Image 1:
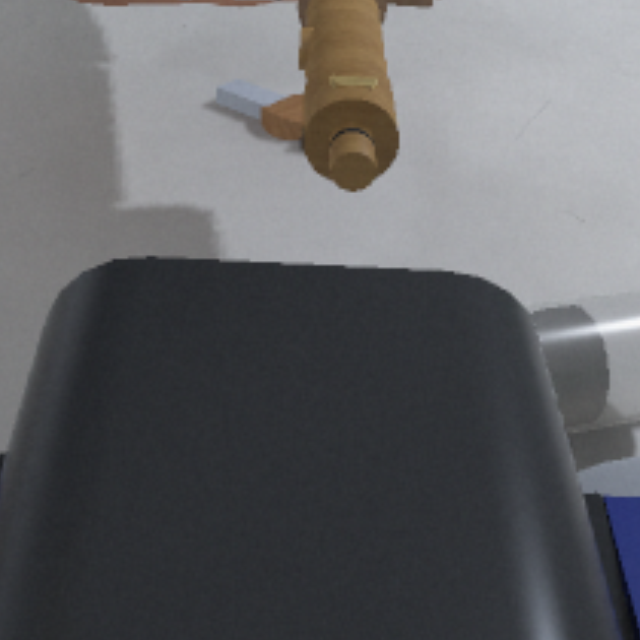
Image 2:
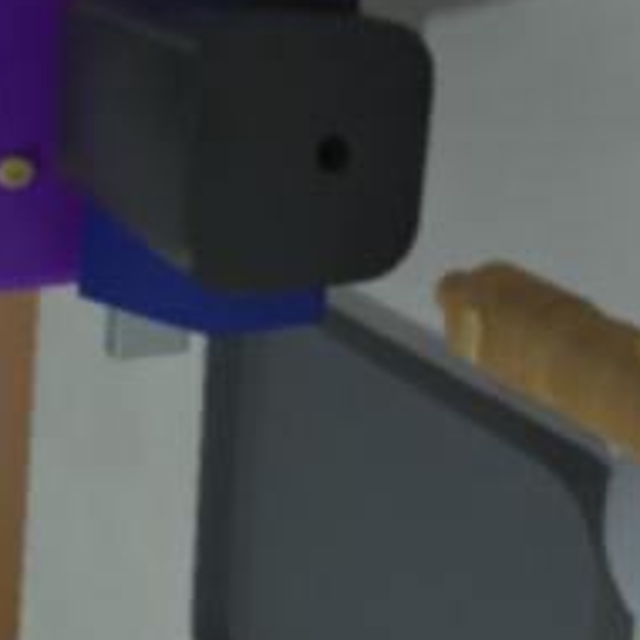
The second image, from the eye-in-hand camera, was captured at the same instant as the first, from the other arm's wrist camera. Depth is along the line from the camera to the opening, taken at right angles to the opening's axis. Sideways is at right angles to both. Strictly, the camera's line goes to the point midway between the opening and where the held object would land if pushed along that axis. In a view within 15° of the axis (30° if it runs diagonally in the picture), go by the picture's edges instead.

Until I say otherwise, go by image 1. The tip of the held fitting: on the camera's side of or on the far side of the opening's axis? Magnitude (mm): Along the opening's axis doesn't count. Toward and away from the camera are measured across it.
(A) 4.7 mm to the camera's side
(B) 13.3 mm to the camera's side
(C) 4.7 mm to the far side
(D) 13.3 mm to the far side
A
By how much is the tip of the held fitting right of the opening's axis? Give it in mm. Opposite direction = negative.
6.9
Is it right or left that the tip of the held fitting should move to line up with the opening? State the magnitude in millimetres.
left, 6.9 mm
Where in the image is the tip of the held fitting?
(353, 172)
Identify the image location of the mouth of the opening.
(284, 455)
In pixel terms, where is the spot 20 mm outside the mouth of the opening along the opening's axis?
(286, 308)
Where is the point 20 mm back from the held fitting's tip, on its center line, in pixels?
(347, 91)
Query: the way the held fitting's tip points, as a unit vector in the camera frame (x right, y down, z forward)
[0.09, 0.53, -0.84]
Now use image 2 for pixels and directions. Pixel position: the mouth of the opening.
(336, 154)
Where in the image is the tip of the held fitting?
(453, 291)
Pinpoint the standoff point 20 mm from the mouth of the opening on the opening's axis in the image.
(416, 190)
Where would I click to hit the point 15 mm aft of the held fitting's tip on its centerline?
(538, 337)
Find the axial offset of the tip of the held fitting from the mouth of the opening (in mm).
37.5 mm
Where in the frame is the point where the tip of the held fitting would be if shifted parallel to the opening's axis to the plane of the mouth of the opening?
(292, 204)
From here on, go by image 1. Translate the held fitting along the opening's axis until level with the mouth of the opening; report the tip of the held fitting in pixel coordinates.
(371, 408)
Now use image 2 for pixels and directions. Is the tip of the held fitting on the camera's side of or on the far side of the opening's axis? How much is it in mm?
camera's side, 1.8 mm
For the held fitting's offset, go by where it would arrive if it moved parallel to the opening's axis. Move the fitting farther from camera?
Yes
